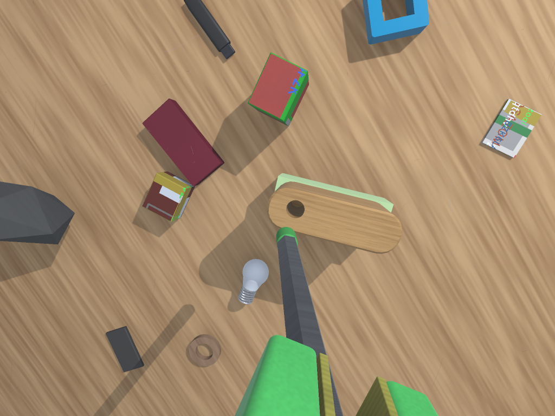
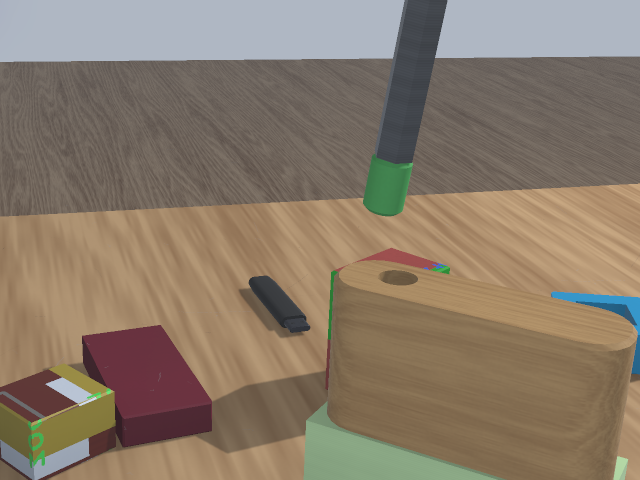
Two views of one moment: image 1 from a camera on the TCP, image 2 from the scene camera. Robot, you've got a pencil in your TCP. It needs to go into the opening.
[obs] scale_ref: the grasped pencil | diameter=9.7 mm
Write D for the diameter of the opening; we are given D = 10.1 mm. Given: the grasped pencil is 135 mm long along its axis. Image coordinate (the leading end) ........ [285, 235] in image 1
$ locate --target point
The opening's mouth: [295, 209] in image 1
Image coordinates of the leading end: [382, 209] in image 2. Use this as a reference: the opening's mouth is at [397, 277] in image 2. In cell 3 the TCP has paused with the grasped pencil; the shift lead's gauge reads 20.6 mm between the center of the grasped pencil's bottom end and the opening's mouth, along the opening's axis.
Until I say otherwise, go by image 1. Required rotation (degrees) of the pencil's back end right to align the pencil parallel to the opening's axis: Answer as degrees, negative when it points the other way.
-8
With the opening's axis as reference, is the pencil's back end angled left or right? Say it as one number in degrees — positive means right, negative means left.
8
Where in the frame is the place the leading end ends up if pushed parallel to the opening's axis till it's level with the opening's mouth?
[288, 226]
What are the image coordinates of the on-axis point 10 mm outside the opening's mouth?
[294, 212]
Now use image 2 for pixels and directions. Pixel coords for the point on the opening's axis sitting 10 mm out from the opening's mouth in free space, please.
[400, 240]
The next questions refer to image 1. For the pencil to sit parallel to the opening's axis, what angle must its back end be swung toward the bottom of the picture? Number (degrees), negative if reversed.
-3
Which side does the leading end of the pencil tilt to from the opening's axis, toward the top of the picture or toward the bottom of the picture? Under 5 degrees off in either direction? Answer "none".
none
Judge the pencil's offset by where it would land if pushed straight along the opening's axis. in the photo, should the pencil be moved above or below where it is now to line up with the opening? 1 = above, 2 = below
1
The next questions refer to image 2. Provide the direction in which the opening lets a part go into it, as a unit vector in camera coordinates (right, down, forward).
[-0.04, 0.94, 0.34]
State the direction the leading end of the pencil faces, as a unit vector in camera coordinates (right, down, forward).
[-0.16, 0.89, 0.42]
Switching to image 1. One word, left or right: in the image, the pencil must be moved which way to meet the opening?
right
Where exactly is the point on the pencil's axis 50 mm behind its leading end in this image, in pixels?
[294, 280]
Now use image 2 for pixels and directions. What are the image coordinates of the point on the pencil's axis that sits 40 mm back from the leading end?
[416, 44]
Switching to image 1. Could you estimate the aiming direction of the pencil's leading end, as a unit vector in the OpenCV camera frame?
[-0.03, -0.23, 0.97]
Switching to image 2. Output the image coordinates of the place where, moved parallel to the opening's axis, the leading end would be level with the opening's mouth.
[376, 289]
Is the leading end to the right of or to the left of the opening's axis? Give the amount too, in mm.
left, 5 mm
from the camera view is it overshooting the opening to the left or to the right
to the left
